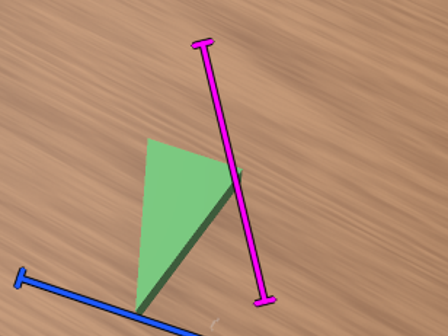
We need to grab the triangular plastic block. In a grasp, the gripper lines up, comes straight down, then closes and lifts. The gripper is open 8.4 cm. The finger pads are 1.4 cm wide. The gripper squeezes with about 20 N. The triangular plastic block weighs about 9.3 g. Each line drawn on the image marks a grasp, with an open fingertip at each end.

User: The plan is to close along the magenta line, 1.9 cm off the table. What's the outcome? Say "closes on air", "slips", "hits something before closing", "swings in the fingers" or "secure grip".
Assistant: closes on air
